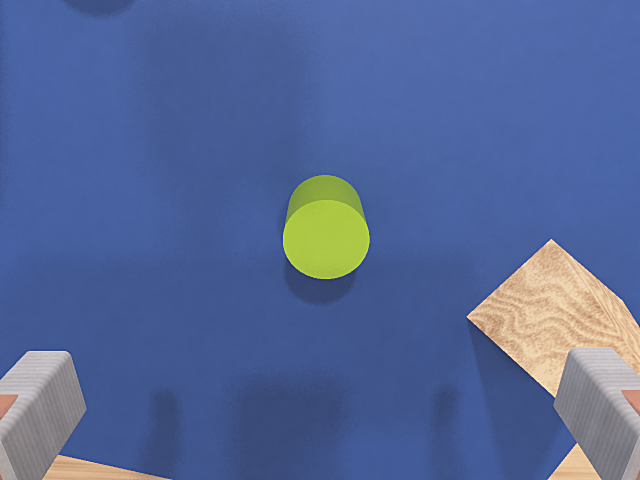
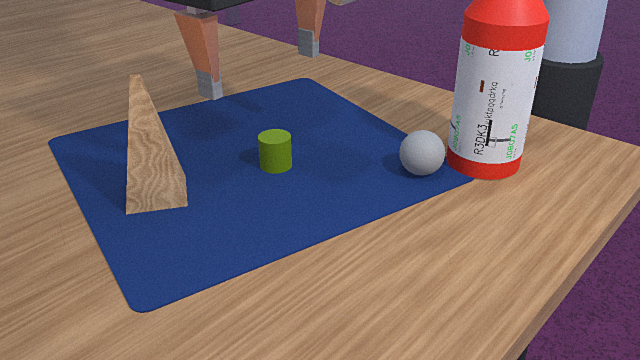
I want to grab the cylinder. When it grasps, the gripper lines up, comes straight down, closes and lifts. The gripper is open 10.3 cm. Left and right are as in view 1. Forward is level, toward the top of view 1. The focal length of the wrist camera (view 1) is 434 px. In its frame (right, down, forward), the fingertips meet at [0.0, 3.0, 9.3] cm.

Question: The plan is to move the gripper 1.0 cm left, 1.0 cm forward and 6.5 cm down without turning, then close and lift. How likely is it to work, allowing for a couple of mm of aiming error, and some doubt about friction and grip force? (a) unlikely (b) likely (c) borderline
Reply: b

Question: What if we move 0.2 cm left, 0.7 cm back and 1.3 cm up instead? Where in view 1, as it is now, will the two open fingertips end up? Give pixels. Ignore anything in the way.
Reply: [44, 460] and [576, 456]
